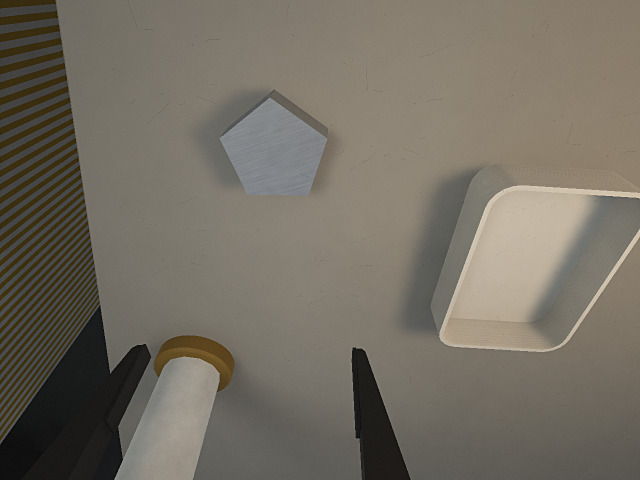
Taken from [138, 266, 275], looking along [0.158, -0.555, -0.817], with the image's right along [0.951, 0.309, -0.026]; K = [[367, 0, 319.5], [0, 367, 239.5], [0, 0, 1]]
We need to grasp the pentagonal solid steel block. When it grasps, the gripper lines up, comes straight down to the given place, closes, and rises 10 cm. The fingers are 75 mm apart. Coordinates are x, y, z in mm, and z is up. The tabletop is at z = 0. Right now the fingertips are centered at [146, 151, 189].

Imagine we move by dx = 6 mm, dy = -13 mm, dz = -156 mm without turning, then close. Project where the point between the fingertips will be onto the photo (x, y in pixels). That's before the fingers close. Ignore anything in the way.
[292, 190]

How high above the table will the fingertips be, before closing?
33 mm

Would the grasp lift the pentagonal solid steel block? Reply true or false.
false
